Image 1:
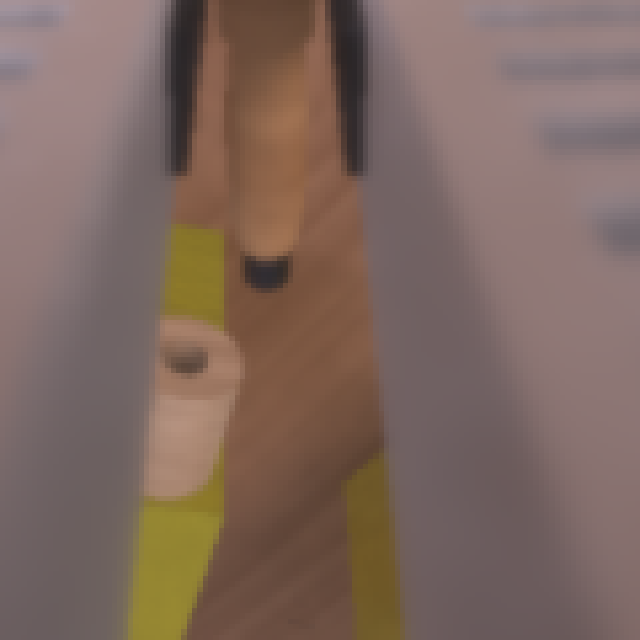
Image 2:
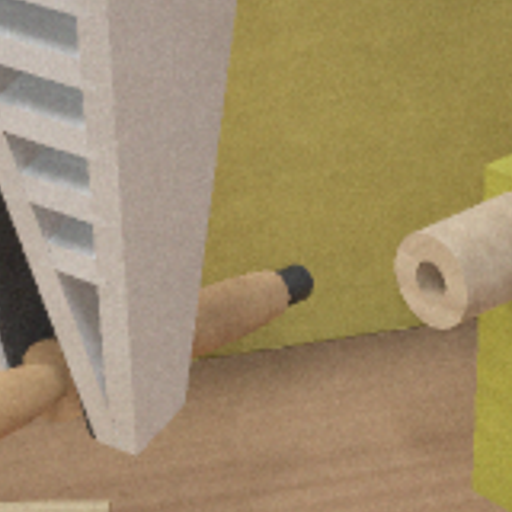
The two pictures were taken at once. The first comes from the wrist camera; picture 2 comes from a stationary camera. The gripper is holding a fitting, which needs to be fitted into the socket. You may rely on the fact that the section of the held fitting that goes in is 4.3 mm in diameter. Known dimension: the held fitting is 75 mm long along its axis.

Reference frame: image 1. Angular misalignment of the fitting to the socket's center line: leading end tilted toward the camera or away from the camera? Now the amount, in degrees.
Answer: Away, 13°
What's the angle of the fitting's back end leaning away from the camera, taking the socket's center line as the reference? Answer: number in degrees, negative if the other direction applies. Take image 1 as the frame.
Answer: -13
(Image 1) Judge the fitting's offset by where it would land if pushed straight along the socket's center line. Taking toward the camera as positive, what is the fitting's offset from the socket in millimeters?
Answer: 3.2 mm
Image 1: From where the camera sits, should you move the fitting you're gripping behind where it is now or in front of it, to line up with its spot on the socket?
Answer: Behind
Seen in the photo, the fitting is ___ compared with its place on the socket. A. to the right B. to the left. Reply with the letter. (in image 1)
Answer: A
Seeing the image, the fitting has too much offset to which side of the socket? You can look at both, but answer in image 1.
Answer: The right
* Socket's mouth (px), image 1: (184, 357)
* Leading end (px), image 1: (266, 274)
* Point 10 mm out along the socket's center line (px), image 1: (204, 283)
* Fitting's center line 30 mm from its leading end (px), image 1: (266, 35)
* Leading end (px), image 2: (298, 282)
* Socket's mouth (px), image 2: (430, 281)
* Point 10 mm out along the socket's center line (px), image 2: (365, 310)
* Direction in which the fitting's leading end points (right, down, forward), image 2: [0.72, -0.32, 0.62]
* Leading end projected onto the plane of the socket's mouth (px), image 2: (404, 235)
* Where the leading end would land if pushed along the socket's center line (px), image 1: (230, 394)
